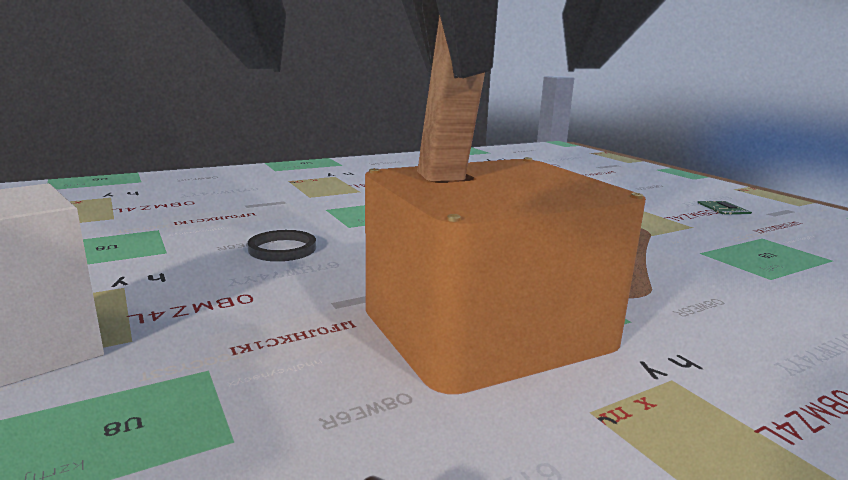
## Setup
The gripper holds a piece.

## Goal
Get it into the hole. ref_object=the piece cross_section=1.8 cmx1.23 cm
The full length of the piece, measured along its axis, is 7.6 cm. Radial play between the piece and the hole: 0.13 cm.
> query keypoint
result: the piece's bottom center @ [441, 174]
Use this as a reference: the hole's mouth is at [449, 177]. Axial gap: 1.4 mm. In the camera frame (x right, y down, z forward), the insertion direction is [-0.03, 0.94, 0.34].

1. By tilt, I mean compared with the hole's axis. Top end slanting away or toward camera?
toward

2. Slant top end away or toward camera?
away

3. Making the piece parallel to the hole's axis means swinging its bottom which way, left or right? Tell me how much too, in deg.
7° right

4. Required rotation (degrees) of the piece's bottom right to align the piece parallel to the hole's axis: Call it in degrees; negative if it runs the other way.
7
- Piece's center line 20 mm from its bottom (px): [449, 127]
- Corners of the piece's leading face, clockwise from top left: [415, 169], [453, 168], [467, 179], [427, 181]
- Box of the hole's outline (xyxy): [419, 172, 480, 183]
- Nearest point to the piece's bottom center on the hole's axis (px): [449, 174]
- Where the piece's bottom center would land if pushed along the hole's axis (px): [441, 178]
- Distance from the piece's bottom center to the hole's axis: 3.8 mm
